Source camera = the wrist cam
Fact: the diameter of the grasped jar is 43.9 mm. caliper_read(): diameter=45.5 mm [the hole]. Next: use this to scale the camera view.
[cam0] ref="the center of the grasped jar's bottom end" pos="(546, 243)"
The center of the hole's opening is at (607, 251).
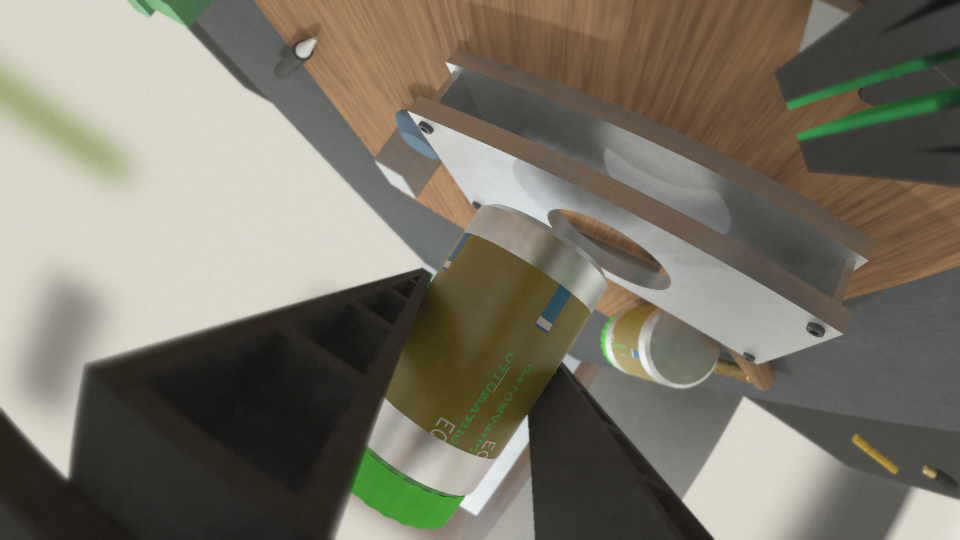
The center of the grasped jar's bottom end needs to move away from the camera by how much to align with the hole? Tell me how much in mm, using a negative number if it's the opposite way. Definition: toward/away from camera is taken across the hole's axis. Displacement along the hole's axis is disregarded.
10.2
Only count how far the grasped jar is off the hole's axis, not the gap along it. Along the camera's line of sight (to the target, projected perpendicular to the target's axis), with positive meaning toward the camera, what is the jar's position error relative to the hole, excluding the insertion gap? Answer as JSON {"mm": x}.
{"mm": 10.2}
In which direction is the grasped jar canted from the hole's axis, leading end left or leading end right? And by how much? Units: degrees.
0°
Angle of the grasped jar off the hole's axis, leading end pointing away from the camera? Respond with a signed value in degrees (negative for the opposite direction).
-1
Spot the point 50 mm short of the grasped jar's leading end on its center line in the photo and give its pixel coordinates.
(453, 387)
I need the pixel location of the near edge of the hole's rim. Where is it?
(623, 234)
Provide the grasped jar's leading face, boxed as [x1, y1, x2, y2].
[489, 204, 604, 280]
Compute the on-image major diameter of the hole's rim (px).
142 px
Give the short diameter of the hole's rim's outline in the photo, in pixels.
40 px
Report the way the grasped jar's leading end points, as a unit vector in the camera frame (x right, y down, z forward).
[0.54, -0.84, 0.09]
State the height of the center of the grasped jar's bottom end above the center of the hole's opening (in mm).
10.8 mm
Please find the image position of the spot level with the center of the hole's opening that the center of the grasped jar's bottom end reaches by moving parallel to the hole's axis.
(564, 213)
